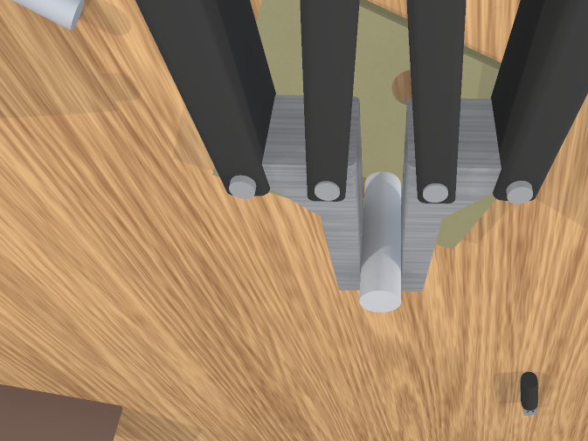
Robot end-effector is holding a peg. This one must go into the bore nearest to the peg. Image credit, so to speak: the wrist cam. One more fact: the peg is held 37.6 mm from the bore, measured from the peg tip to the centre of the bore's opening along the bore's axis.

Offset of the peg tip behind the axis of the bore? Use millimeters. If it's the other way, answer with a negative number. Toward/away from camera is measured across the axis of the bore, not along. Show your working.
Tip at [382, 184], bore at [411, 88]
Gap along the axis ≈ 37.6 mm
Pushed straight in, it lands at [381, 97]
Its miss has a component of 7.6 px away from the viewer
Scale that way ≈ 2.98 px/mm
Offset = 7.6 / 2.98 = 2.6 mm
So: 2.6
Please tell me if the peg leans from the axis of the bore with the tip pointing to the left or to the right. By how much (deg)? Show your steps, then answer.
Tip at [382, 184]
30 mm back along its center line: [380, 282]
If it were straight, that would be at [384, 277]
The difference has a component of 4.0 px to the left
At about 4.48 px/mm, that's 4.0 / 4.48 = 0.9 mm
Its rear end leans asin(0.9 / 30) = 2° that way, so its tip points to the right
So: Right, 2 deg
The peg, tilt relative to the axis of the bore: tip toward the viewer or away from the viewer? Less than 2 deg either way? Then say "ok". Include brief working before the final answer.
Tip at [382, 184]
30 mm back along its center line: [380, 282]
If it were straight, that would be at [384, 277]
The difference has a component of 5.2 px away from the viewer
At about 2.72 px/mm, that's 5.2 / 2.72 = 1.9 mm
Its rear end leans asin(1.9 / 30) = 4° that way, so its tip points toward the viewer
So: Toward
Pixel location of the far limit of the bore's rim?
[412, 105]
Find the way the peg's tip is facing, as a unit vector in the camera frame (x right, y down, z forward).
[0.01, -0.83, 0.55]
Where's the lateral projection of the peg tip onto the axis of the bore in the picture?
[418, 175]
